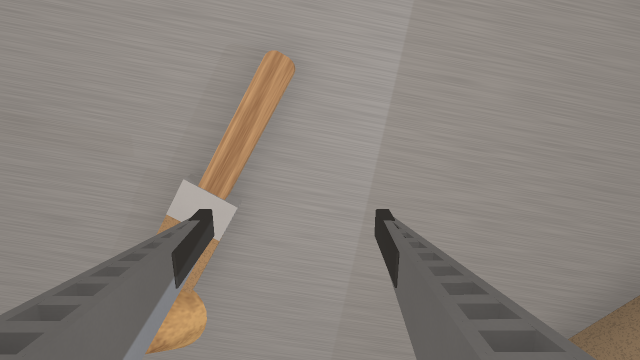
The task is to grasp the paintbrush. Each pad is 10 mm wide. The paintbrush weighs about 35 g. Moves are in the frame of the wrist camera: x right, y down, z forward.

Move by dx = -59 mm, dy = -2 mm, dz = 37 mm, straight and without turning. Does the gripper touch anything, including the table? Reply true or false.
false

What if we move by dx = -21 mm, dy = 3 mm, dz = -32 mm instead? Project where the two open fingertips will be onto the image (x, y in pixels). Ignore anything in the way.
(124, 242) and (330, 241)

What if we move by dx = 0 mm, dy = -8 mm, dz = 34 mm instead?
(233, 199) and (364, 199)

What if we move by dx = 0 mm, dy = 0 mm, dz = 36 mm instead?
(234, 214) and (364, 214)

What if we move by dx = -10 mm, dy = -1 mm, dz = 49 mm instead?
(223, 211) and (344, 211)

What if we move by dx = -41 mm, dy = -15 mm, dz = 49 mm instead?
(171, 187) and (292, 187)

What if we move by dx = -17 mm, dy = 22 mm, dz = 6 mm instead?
(181, 268) and (336, 268)

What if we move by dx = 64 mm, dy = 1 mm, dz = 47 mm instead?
(347, 213) and (470, 213)
